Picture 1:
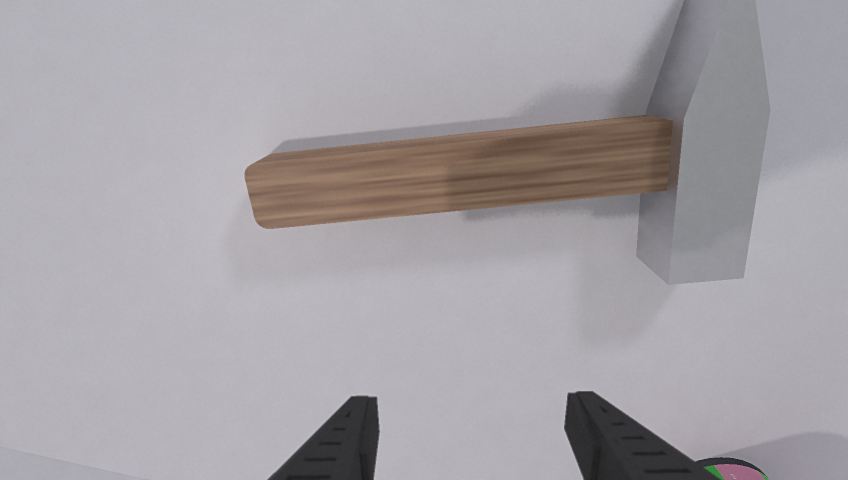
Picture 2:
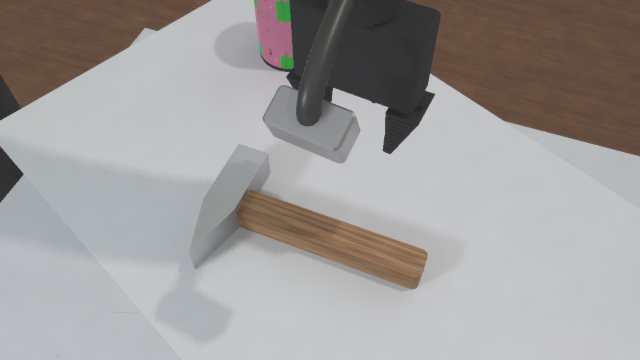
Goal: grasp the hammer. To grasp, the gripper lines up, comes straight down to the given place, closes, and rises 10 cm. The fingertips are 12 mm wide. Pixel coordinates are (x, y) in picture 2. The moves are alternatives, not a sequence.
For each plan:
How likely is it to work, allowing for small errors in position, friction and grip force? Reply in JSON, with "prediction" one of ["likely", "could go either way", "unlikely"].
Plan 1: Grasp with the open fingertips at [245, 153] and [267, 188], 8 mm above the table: {"prediction": "could go either way"}
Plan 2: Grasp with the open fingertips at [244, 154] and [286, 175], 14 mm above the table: {"prediction": "unlikely"}
